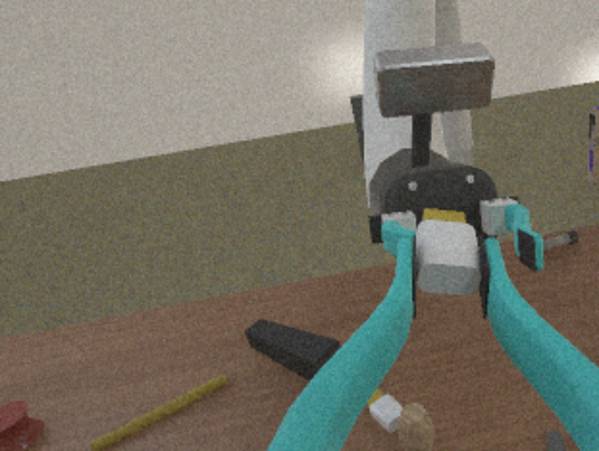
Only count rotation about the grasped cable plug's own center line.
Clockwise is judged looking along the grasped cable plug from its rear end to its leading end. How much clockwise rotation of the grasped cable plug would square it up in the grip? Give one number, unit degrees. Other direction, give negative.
-7.0
